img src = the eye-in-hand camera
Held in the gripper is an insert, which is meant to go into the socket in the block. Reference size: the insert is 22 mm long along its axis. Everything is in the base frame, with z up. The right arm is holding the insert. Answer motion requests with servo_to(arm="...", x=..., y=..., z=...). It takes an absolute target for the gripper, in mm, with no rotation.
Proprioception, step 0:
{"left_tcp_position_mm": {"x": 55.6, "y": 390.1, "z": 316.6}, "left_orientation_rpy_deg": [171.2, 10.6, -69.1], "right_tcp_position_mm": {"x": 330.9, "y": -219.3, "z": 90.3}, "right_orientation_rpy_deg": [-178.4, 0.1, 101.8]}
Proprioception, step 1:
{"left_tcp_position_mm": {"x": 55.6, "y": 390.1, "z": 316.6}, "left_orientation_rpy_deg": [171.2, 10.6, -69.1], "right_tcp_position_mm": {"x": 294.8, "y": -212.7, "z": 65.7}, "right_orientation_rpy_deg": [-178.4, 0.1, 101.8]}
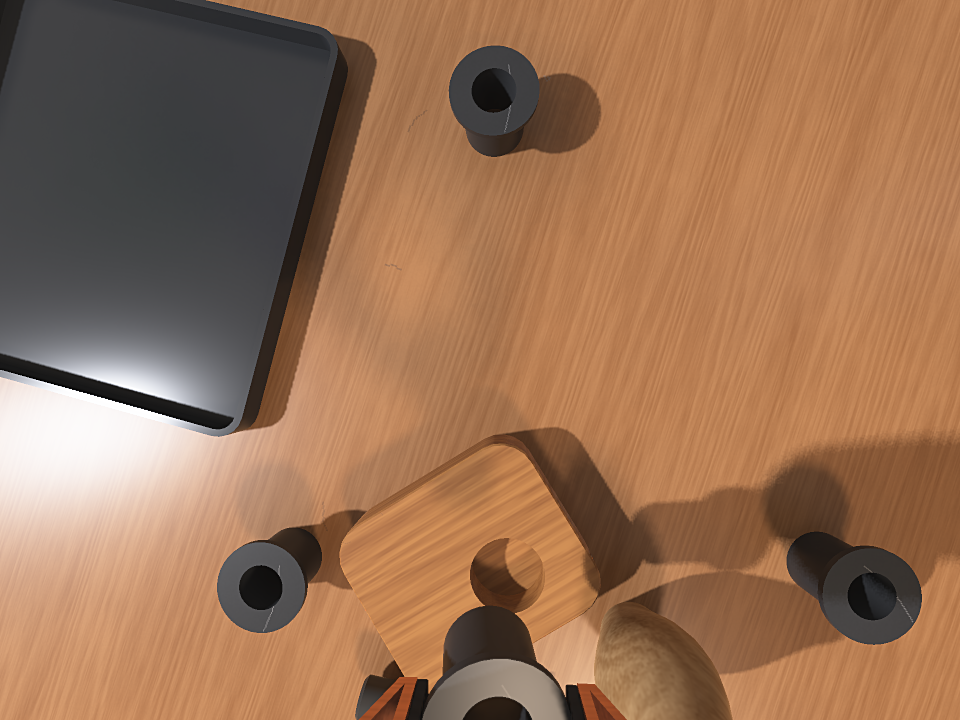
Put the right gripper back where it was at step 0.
servo_to(arm="right", x=330.9, y=-219.3, z=90.3)
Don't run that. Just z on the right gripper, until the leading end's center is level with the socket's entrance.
servo_to(arm="right", x=294.8, y=-212.7, z=30.7)
